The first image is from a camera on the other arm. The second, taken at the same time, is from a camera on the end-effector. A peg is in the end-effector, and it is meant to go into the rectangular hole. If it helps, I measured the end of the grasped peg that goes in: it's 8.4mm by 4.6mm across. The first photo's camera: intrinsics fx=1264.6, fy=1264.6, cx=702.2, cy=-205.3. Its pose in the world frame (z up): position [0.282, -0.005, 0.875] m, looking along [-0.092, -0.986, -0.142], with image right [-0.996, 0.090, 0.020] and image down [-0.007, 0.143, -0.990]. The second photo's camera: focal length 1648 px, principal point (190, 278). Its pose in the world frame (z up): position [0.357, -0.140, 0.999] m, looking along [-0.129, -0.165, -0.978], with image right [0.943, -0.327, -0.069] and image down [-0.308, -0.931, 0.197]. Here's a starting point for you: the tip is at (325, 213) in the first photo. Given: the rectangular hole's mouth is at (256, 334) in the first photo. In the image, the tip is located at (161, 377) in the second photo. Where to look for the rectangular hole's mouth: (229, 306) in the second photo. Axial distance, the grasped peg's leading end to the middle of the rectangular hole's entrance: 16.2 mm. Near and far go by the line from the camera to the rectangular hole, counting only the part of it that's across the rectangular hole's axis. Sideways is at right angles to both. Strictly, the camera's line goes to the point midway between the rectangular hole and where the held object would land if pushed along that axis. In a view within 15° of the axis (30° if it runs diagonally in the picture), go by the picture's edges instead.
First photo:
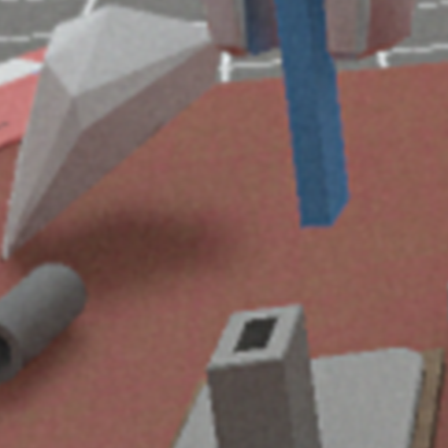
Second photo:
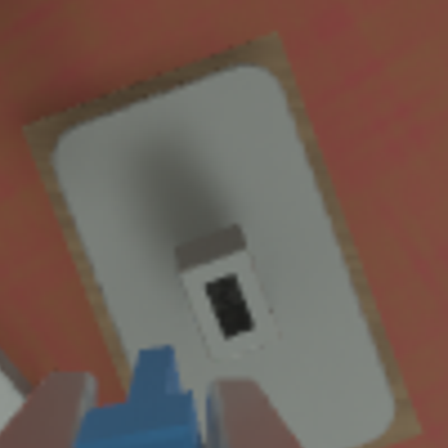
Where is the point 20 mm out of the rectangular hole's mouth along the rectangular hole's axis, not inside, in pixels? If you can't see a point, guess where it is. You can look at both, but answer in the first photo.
(239, 207)
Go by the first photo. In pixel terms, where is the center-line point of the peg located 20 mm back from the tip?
(311, 88)
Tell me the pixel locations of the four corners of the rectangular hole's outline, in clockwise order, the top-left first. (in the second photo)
(203, 284), (235, 272), (255, 328), (224, 340)
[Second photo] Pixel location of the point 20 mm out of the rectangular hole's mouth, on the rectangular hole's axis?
(235, 334)
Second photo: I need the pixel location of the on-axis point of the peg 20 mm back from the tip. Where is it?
(156, 409)
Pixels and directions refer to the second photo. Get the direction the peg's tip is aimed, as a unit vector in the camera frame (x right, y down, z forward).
[0.02, -0.14, 0.99]
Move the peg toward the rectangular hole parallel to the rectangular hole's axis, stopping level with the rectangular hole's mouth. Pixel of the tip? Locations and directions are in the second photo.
(161, 352)
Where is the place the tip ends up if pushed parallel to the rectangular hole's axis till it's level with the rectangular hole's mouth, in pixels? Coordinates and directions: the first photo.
(338, 313)
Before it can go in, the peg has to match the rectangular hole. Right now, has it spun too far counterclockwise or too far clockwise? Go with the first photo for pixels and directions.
clockwise
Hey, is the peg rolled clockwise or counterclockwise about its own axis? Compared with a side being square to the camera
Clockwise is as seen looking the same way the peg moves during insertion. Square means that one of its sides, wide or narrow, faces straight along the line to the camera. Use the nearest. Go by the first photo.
clockwise
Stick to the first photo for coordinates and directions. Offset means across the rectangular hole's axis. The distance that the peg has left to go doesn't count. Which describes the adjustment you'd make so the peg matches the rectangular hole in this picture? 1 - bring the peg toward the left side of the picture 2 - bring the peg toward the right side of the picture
1
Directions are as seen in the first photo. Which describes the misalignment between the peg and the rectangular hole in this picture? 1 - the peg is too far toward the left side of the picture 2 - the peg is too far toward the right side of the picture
2
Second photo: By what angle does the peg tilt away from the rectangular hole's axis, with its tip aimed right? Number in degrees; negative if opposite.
+1.9
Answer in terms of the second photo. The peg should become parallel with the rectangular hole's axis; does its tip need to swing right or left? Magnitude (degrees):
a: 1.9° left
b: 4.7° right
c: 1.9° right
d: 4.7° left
a
